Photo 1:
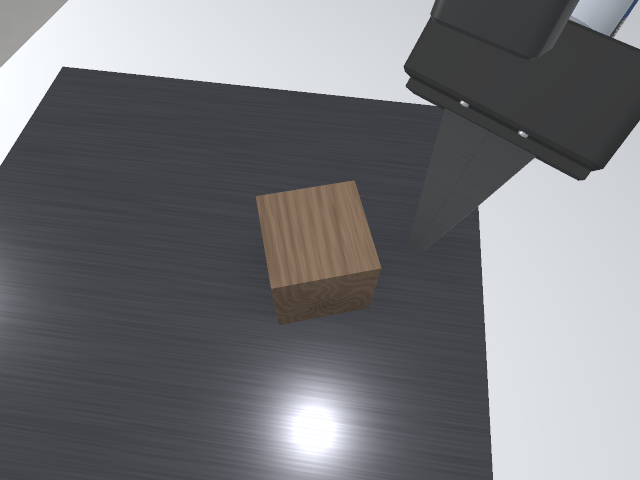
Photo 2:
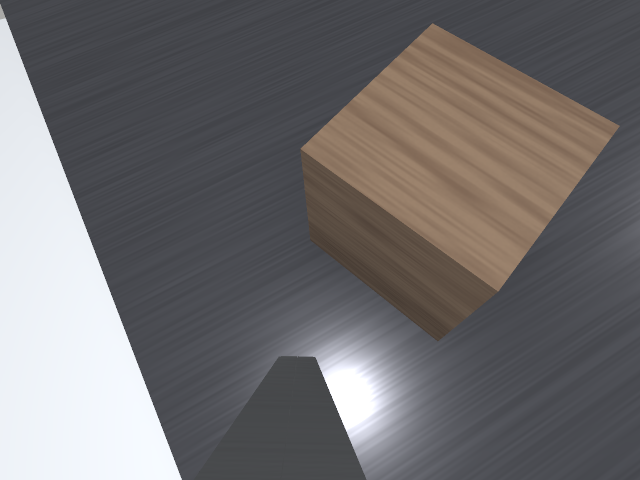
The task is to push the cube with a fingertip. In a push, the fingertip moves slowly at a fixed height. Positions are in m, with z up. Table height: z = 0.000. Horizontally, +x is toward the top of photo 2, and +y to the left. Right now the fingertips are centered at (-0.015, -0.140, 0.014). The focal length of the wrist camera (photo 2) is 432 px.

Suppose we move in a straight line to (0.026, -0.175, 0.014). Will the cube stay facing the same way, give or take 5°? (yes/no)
yes
